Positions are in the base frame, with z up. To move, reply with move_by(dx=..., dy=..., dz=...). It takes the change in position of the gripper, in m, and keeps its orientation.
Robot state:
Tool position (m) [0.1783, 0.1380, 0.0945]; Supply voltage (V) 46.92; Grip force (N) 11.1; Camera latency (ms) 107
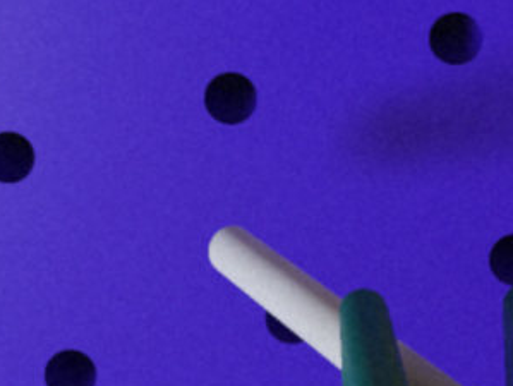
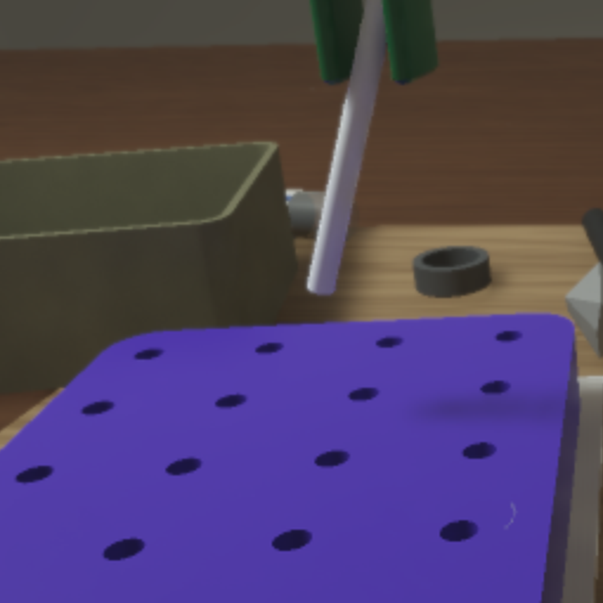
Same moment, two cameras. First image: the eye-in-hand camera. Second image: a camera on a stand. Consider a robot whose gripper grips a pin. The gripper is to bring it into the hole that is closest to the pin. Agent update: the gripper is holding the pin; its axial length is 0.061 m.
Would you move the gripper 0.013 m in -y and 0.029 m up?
move_by(dx=0.0000, dy=-0.0130, dz=0.0290)

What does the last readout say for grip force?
11.1 N
